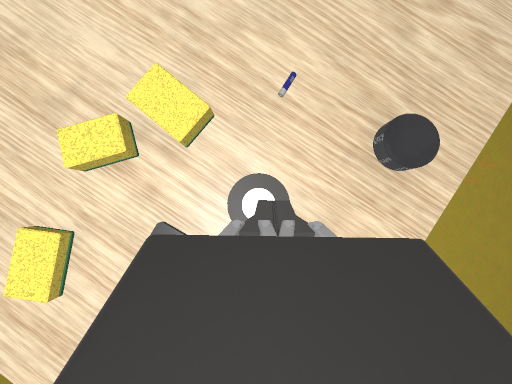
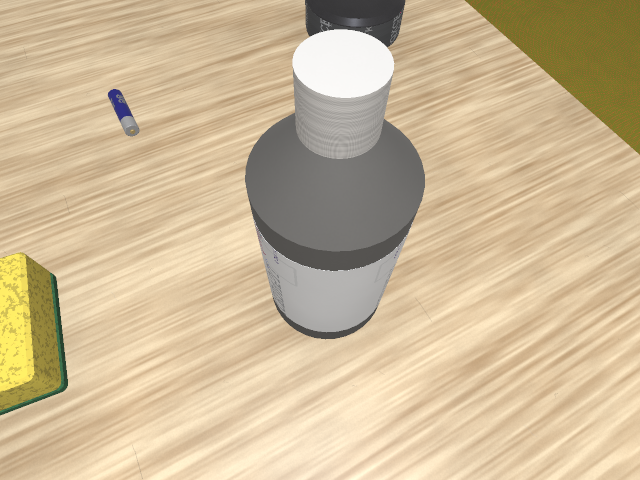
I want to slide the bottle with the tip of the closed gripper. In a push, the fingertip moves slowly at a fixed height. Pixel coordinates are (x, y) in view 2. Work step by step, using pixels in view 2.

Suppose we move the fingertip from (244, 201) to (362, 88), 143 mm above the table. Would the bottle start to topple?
Center of mass: (330, 232)
The push is 143 mm up, and the edge of the base is 34 mm past the center of mass.
Tipping takes table friction over about 0.2, and most tables have more.
Answer: Yes.
